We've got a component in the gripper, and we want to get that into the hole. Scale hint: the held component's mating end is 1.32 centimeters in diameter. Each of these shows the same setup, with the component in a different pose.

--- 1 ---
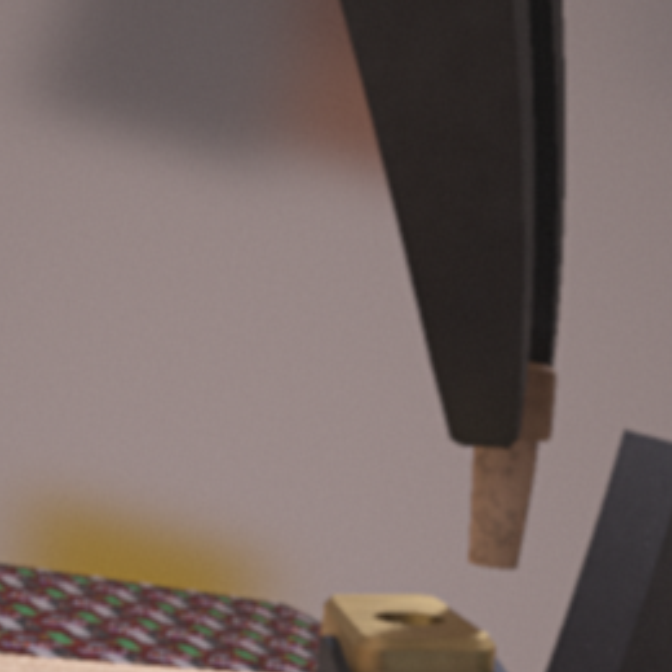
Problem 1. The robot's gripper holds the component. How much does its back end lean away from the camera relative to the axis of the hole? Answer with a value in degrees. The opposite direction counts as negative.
0
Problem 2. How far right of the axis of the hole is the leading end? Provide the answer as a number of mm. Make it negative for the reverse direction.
15.7

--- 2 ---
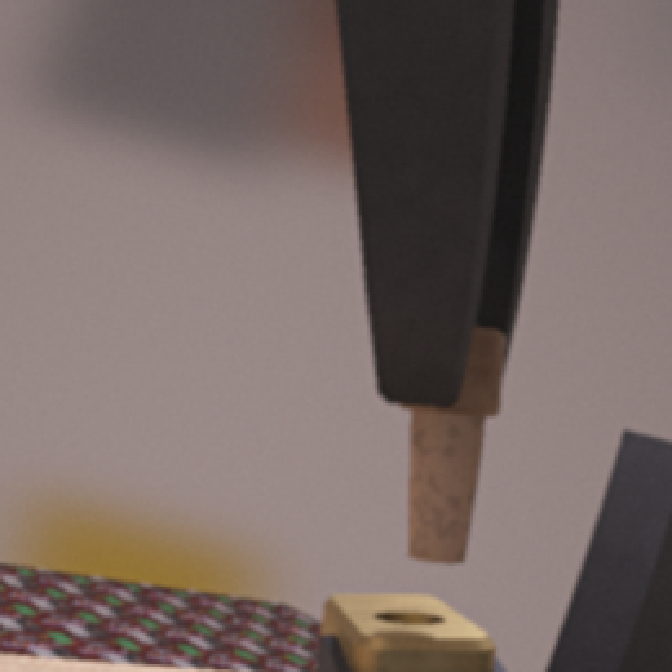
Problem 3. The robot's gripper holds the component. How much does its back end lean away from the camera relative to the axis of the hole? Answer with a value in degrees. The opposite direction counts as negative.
-2
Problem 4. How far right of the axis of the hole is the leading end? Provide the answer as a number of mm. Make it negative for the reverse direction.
4.3

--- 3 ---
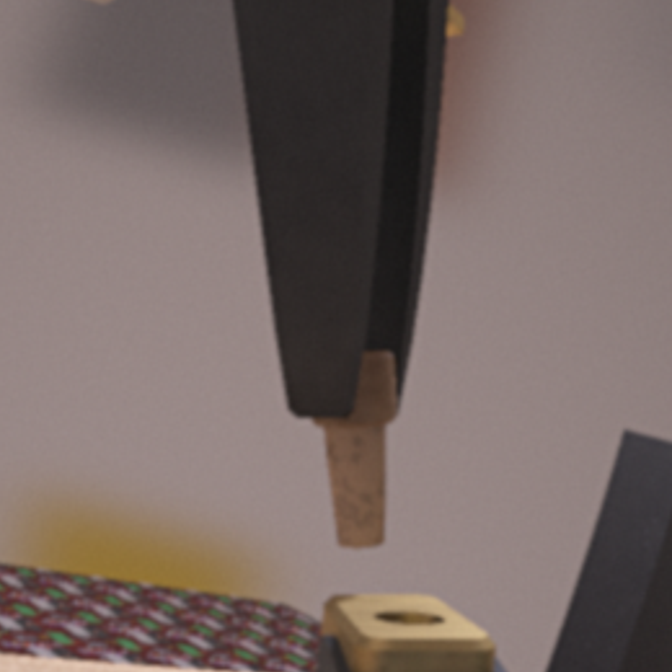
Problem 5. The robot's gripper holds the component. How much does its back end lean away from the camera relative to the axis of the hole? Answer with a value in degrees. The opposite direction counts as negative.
-7
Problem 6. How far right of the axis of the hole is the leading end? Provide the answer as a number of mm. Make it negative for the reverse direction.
-10.5

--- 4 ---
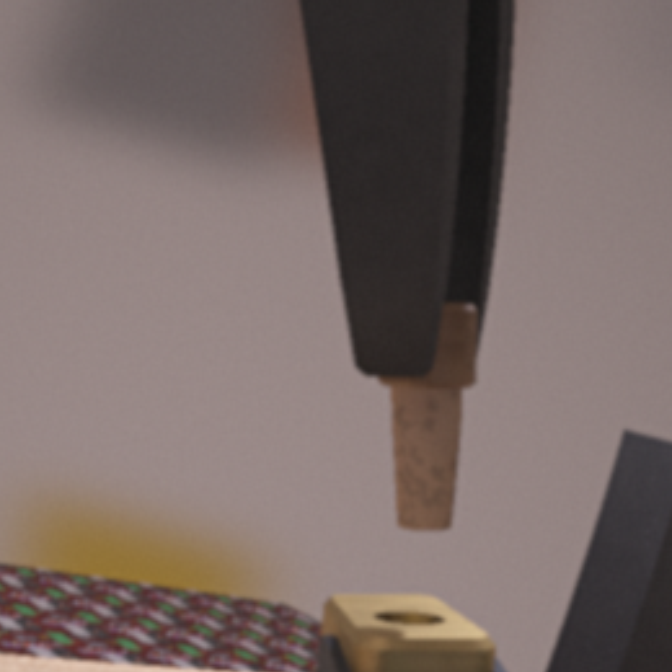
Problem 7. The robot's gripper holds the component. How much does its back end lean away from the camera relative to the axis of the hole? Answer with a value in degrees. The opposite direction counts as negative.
-6
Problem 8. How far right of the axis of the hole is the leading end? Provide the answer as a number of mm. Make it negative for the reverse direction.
1.9

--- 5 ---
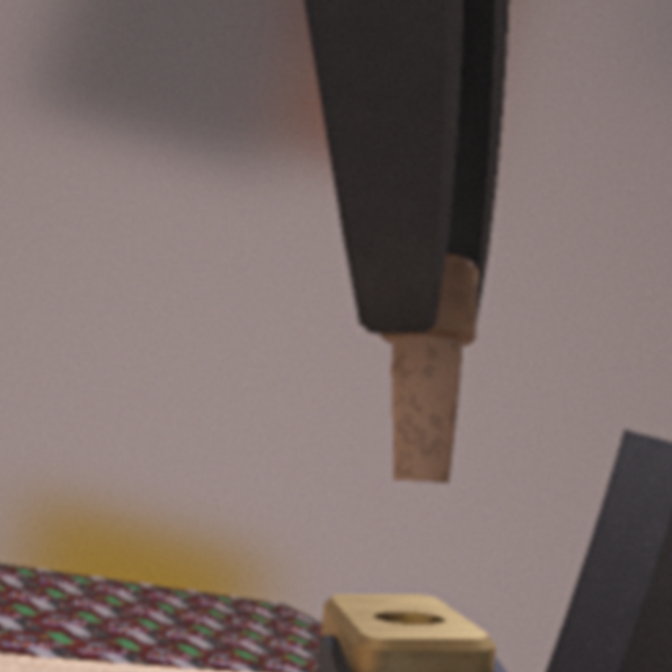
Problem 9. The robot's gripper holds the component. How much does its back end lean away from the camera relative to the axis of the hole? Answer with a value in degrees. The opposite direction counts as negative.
3
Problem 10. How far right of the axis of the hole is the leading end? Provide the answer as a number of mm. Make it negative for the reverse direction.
1.0

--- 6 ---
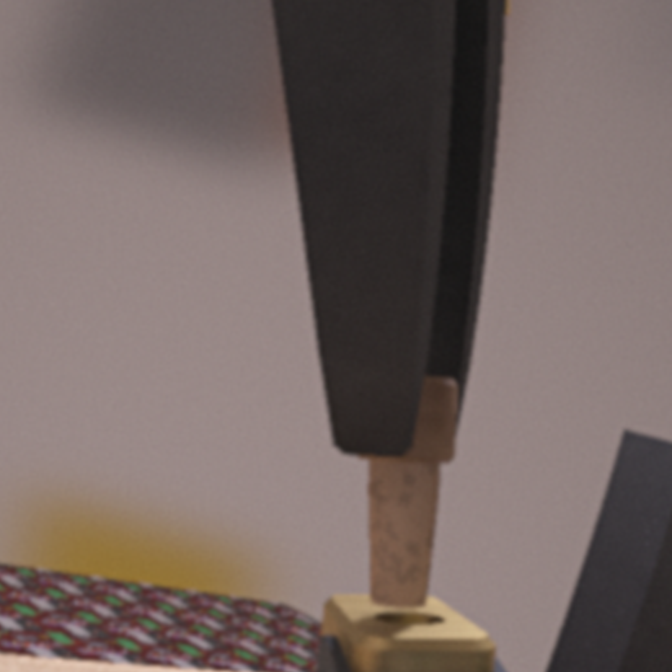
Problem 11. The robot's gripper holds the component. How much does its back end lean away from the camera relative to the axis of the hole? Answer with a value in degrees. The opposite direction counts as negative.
0
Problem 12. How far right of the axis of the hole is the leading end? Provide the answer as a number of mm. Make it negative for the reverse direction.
-2.2

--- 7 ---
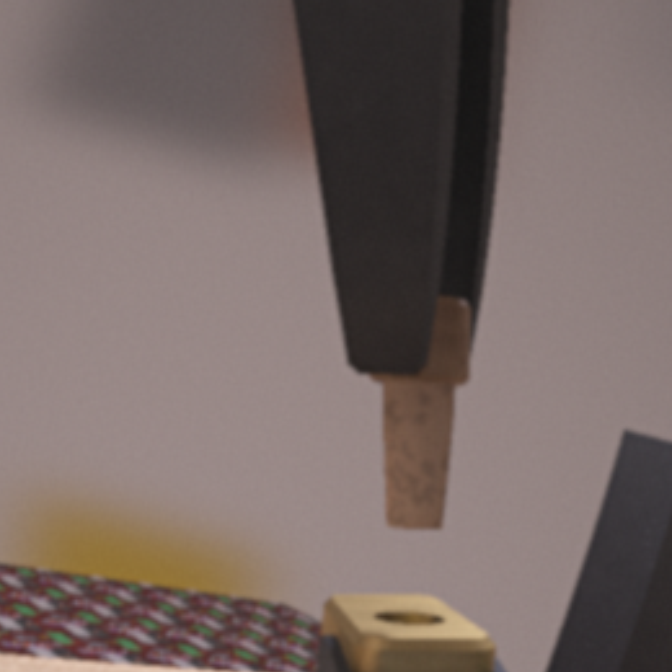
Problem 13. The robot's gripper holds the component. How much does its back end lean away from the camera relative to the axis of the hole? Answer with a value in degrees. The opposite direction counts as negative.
0
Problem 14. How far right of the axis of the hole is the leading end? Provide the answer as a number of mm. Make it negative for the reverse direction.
0.0

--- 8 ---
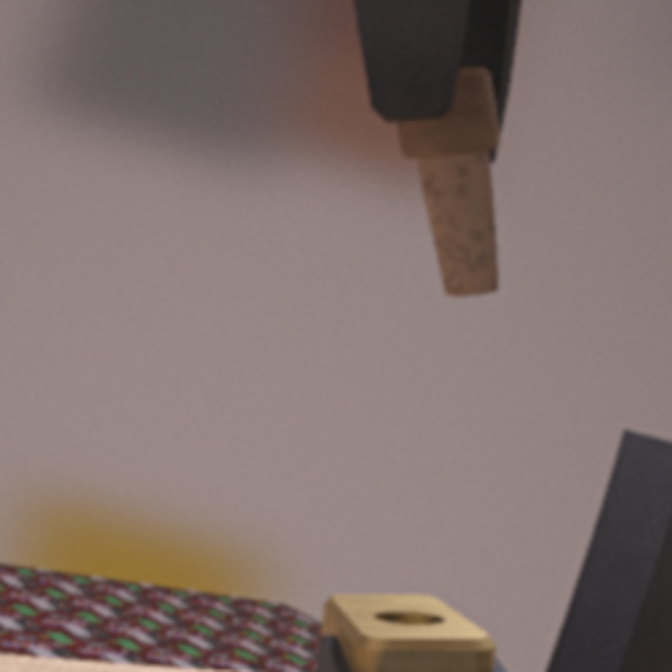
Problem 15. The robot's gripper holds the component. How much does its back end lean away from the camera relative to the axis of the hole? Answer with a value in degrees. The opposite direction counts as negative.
-19
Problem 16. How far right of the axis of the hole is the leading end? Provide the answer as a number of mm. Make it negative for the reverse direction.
9.7
